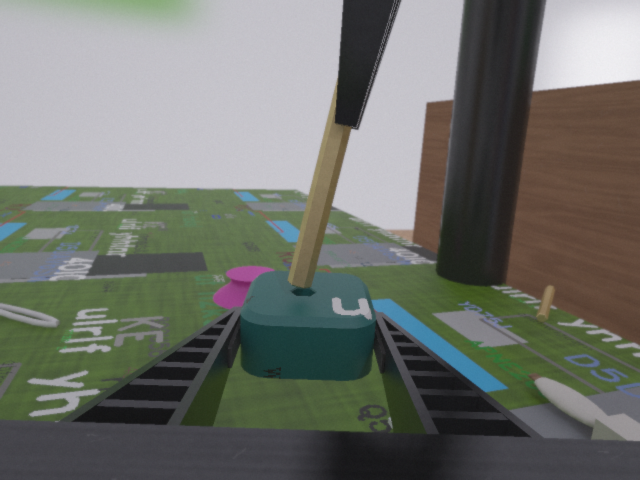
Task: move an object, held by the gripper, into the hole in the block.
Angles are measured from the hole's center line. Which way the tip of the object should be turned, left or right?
It should be turned to the right.

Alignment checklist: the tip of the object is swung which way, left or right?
left

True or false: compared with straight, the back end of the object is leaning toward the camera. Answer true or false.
false

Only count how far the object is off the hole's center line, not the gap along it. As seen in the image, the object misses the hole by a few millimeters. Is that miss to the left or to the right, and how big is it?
To the left, 1.3 mm

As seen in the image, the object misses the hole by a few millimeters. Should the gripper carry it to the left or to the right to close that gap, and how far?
To the right, 1.3 mm

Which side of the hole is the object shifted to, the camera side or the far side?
The camera side, 3.5 mm.
